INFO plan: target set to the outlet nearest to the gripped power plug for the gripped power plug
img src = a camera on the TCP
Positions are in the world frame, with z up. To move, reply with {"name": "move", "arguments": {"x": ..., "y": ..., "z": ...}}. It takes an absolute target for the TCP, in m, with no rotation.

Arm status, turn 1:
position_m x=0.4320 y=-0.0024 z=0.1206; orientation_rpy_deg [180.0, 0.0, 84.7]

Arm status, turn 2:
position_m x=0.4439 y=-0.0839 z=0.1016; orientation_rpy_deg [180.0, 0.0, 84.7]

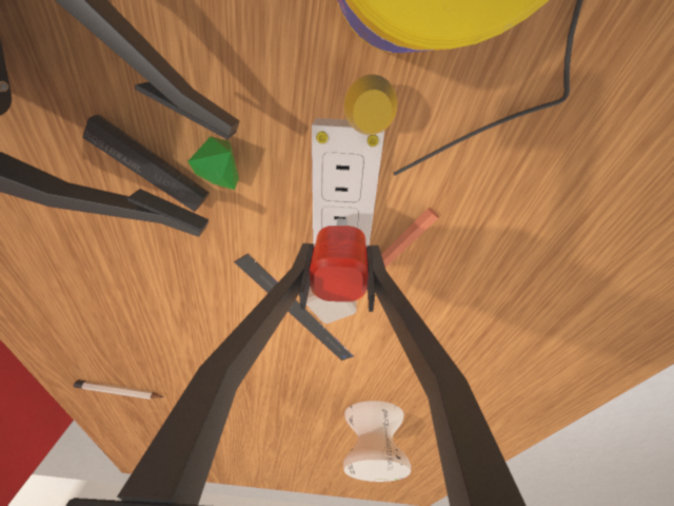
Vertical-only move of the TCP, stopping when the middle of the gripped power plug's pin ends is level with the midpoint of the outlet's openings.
{"name": "move", "arguments": {"x": 0.4439, "y": -0.0839, "z": 0.0951}}

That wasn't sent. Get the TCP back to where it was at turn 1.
{"name": "move", "arguments": {"x": 0.4320, "y": -0.0024, "z": 0.1206}}

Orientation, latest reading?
[180.0, 0.0, 84.7]
